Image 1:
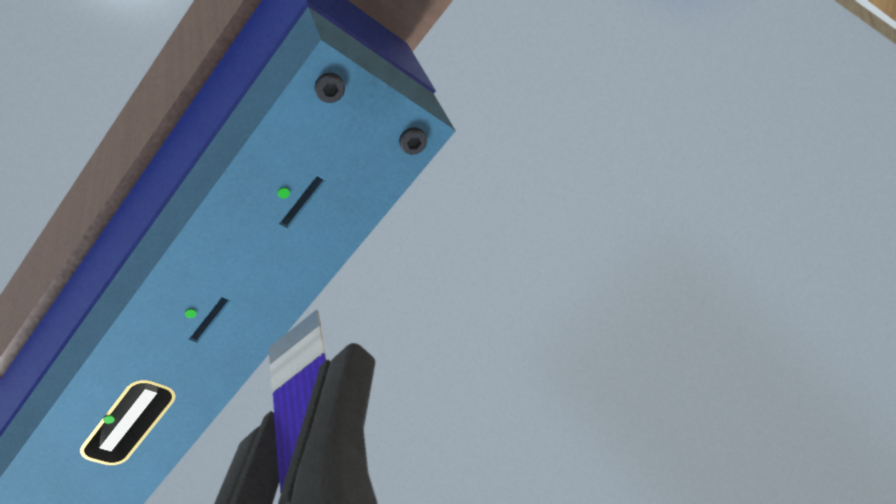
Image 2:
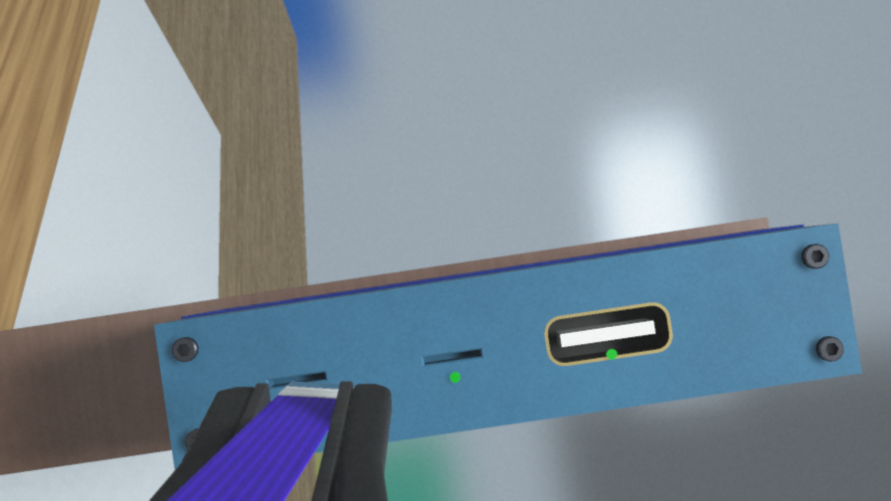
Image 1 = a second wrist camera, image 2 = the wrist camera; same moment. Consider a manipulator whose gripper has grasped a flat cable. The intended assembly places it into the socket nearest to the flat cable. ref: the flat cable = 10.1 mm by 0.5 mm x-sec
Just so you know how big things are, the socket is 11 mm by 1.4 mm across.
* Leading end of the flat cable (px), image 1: (293, 329)
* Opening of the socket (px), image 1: (302, 202)
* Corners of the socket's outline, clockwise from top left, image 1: (317, 176), (324, 180), (287, 226), (280, 223)
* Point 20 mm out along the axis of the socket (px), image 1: (318, 271)
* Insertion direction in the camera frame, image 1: [-0.27, -0.58, 0.77]
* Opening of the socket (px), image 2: (296, 380)
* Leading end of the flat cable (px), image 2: (323, 384)
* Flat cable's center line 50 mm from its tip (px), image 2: (237, 487)
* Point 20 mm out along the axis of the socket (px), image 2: (271, 398)
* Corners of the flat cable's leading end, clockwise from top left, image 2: (291, 381), (354, 385), (354, 388), (291, 384)
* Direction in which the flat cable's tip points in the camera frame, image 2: [0.01, -0.03, 1.00]
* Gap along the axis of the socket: 0.023 m
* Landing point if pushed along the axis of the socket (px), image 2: (344, 365)
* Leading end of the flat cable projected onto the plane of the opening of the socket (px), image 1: (278, 244)
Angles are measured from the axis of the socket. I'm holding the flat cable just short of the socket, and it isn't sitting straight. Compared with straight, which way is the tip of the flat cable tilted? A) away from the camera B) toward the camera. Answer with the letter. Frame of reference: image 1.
A
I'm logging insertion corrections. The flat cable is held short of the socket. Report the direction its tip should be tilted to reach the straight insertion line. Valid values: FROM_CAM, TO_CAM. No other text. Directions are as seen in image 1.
TO_CAM
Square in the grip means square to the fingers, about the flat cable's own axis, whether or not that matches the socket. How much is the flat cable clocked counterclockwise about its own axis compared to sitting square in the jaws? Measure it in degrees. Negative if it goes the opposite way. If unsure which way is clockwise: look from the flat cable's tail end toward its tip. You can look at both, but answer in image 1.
-5
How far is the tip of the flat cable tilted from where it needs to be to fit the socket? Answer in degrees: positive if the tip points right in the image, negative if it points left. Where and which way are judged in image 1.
+2°
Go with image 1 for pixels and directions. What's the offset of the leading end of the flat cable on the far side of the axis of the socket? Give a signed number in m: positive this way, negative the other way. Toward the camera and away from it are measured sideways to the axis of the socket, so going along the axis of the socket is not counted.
0.008
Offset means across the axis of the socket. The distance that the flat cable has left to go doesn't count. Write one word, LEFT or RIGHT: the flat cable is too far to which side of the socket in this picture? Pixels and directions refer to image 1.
LEFT
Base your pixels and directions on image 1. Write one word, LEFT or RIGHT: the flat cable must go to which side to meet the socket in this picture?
RIGHT
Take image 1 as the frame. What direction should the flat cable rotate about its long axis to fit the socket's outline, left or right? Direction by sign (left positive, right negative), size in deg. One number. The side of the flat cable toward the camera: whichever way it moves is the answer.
12
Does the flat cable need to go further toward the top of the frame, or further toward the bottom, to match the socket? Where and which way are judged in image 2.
Further toward the bottom
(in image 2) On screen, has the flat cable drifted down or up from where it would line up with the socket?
Up
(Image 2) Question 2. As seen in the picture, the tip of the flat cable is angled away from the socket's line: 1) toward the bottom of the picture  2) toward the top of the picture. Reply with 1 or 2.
2
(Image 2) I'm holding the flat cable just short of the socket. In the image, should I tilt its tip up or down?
Down
